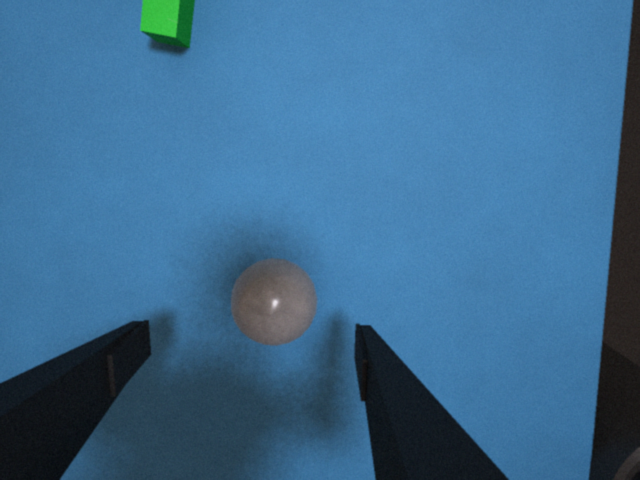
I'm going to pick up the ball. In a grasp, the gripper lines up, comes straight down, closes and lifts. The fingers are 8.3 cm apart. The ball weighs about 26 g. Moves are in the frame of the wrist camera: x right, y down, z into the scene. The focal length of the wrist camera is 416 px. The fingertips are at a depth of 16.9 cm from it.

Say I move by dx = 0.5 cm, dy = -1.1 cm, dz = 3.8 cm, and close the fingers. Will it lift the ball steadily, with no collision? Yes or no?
Yes
